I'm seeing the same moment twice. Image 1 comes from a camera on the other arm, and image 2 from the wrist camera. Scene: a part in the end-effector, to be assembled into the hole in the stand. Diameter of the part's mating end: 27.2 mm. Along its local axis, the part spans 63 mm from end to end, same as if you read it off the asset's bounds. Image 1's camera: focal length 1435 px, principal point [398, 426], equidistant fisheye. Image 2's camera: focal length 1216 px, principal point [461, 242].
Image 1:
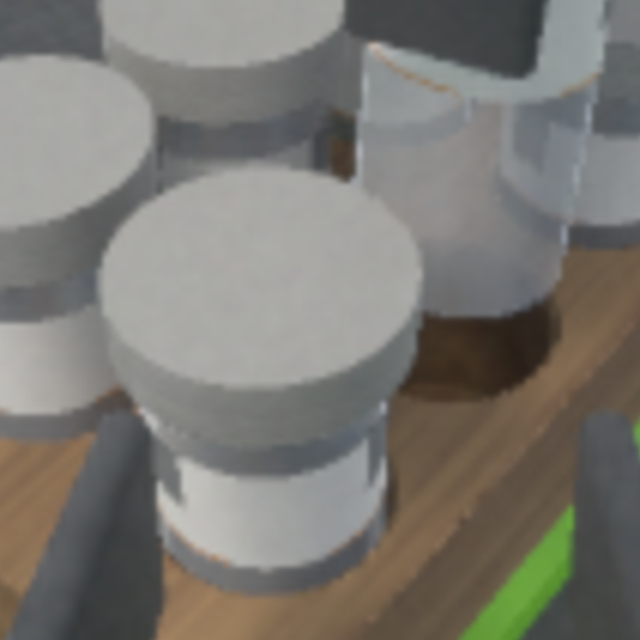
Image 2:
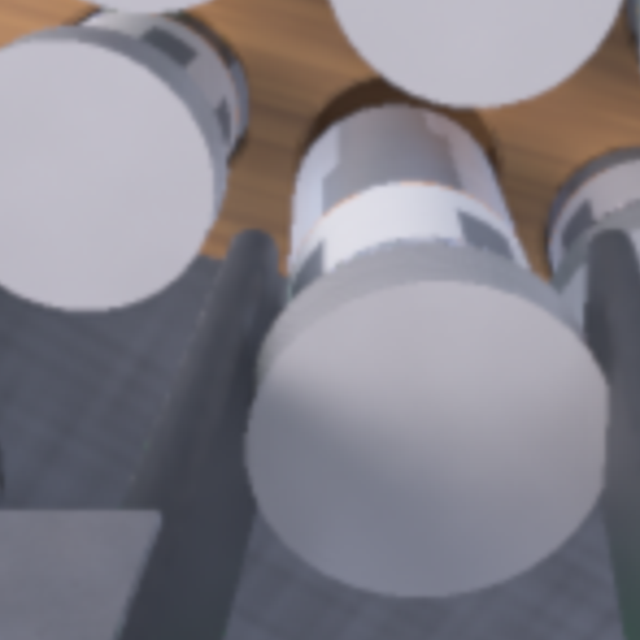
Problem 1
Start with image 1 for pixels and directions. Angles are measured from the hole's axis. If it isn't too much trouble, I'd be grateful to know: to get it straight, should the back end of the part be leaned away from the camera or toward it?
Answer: Toward

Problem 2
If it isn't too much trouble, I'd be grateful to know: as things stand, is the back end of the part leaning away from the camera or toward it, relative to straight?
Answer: Away

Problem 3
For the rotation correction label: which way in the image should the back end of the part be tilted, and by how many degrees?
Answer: Left, 3°
